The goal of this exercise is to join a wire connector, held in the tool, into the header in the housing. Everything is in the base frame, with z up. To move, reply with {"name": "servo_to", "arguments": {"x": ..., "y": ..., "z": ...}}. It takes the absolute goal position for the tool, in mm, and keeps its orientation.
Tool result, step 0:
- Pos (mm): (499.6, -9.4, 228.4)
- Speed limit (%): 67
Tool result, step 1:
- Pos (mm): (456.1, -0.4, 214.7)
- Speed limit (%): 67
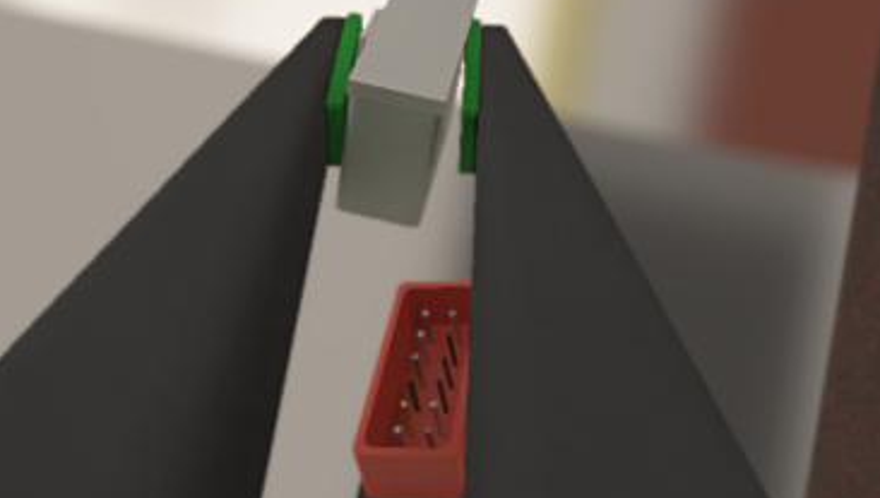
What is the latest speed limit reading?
67%
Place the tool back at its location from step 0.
{"name": "servo_to", "arguments": {"x": 499.6, "y": -9.4, "z": 228.4}}
